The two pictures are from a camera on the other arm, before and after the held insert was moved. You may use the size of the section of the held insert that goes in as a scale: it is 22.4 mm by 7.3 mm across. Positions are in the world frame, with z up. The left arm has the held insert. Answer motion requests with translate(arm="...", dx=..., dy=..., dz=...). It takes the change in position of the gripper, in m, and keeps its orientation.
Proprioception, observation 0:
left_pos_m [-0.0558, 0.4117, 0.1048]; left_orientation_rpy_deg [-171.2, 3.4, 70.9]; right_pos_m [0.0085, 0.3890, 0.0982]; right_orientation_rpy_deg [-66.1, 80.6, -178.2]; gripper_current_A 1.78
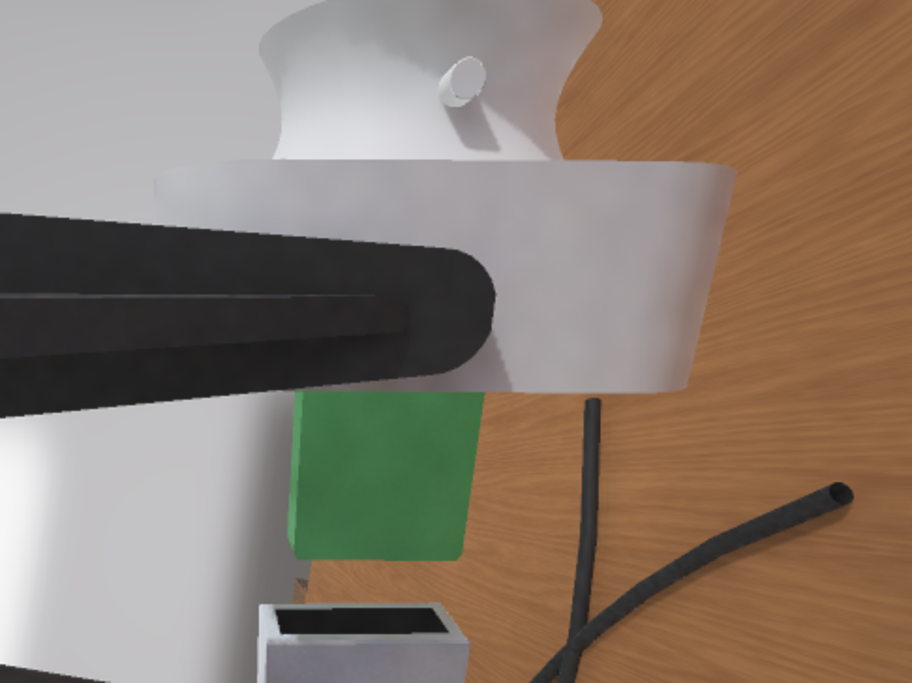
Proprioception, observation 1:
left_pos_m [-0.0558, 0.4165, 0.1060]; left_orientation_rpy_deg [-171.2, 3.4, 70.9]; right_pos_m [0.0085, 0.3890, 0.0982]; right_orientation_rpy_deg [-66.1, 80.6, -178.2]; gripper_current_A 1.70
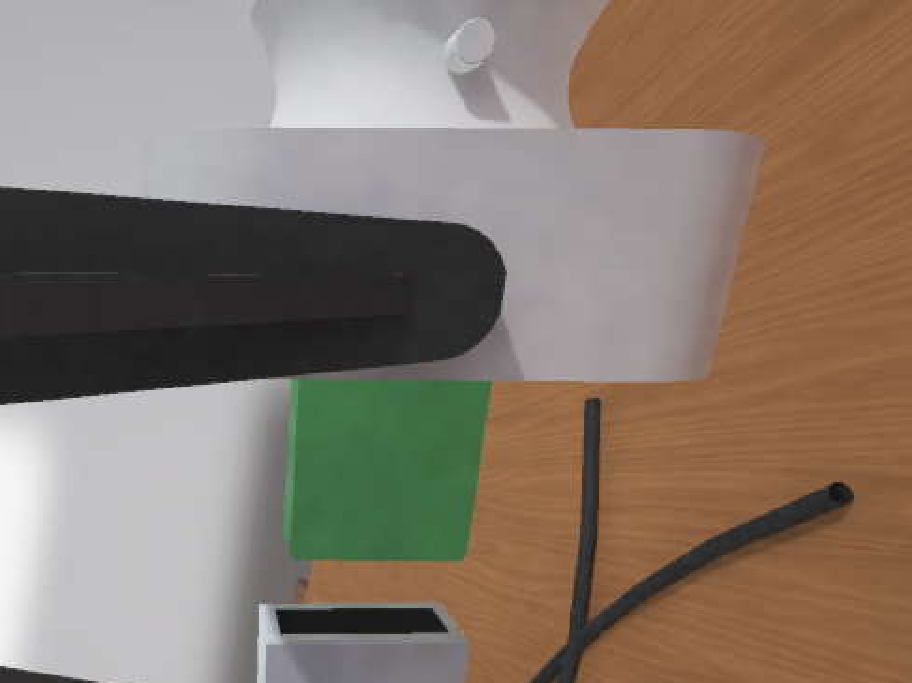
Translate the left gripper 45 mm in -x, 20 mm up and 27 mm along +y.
translate(arm="left", dx=-0.0450, dy=0.0270, dz=0.0200)
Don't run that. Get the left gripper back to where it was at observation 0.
translate(arm="left", dx=0.0000, dy=-0.0048, dz=-0.0012)
